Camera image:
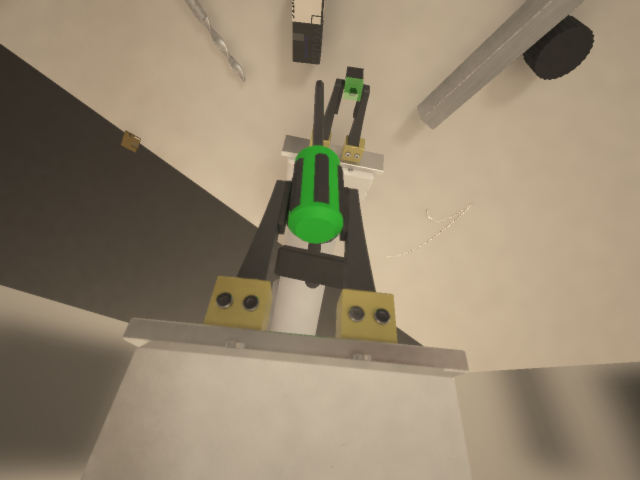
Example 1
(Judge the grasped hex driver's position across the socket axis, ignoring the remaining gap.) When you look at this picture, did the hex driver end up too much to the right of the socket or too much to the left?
left
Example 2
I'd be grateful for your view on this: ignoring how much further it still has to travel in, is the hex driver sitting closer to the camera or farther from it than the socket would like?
closer
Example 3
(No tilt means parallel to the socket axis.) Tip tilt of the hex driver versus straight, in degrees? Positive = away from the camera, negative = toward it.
+1.8°
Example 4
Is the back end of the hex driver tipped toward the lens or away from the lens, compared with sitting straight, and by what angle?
Toward the lens, 1.8°
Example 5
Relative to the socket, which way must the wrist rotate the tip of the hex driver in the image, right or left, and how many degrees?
Right, 5.2 degrees
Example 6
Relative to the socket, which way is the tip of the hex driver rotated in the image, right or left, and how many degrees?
Left, 5.2 degrees
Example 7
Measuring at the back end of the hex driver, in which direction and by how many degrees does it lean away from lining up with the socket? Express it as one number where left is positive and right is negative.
-5.2°
